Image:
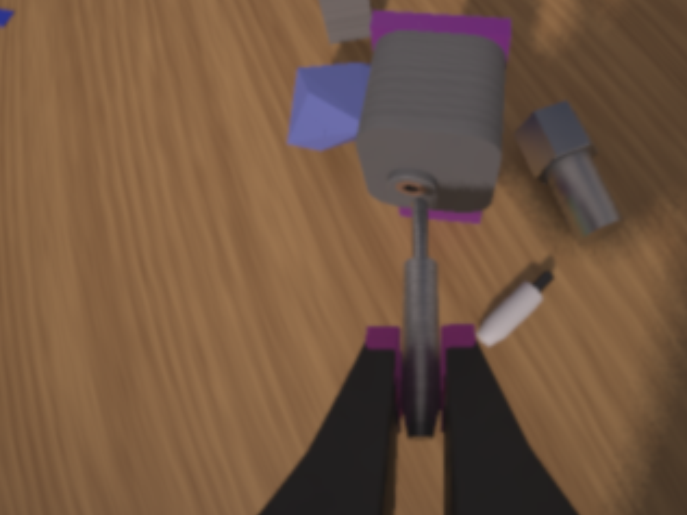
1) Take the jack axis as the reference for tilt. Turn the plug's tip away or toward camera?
toward
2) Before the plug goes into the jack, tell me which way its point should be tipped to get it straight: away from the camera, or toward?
Toward
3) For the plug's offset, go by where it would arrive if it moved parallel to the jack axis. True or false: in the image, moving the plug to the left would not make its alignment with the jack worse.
True
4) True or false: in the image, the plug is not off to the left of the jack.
True
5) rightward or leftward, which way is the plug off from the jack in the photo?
rightward
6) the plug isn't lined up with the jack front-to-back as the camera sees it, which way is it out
forward, toward the camera
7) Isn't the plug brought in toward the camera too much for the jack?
Yes
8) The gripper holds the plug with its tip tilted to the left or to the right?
The tip is tilted to the left.
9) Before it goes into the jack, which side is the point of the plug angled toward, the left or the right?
It's angled toward the left.
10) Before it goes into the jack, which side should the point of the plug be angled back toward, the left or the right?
It should be angled back toward the right.
